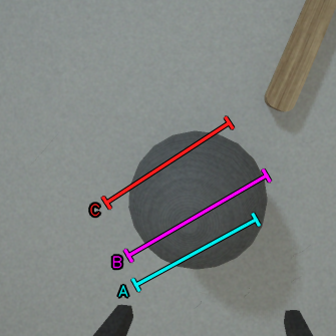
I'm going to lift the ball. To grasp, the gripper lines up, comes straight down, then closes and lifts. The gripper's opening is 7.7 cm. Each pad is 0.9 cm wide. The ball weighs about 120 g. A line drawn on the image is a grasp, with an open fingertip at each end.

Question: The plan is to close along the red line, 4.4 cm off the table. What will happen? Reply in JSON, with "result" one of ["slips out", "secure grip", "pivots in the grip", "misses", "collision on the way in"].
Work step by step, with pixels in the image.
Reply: Open fingertips: [106, 202] and [229, 122]
Way in: clear.
The fingers overlap it by 2.1 cm from their tips.
They meet a corner or a slope.
That's too steep for friction to hold.
Answer: {"result": "slips out"}
